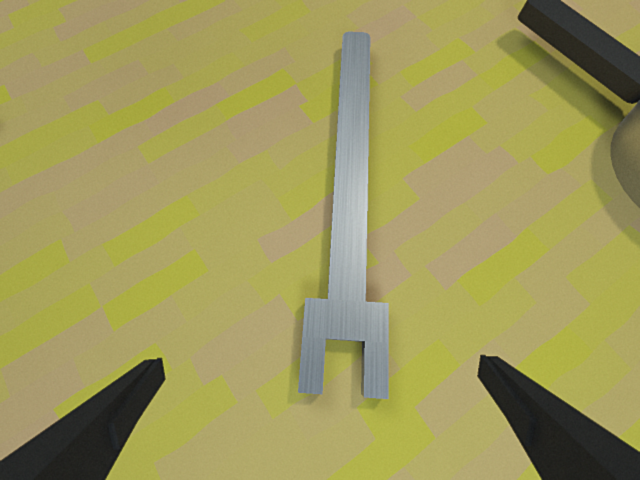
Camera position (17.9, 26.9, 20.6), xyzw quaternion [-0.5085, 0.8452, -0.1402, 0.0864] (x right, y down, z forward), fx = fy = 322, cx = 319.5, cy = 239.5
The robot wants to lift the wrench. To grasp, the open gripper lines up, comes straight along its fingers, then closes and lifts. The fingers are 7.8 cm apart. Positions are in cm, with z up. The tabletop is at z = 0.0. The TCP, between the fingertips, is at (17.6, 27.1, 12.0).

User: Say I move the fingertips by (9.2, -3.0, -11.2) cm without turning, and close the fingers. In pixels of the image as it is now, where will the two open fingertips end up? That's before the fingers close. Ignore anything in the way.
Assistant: (238, 206) and (354, 205)

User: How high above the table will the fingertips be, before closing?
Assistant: 0.8 cm

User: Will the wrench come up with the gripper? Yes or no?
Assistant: No

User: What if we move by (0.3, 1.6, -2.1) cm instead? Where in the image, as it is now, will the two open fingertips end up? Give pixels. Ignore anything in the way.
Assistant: (144, 379) and (398, 377)

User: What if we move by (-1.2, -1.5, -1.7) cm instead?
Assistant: (252, 379) and (516, 377)

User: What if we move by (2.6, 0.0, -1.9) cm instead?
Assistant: (163, 289) and (401, 286)

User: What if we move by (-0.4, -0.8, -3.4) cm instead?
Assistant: (235, 361) and (459, 358)
